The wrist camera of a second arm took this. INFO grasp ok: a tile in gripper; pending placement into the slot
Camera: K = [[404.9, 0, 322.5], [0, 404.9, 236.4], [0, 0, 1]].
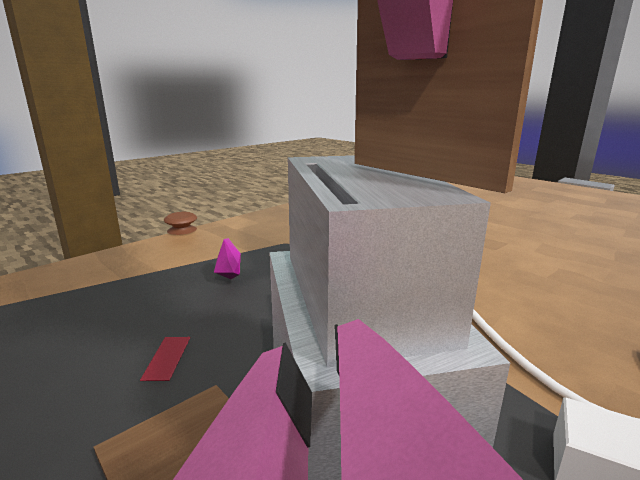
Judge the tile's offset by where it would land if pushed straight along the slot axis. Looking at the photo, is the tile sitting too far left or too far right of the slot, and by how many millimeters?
Too far right, 31.9 mm
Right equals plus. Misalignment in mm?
31.9 mm
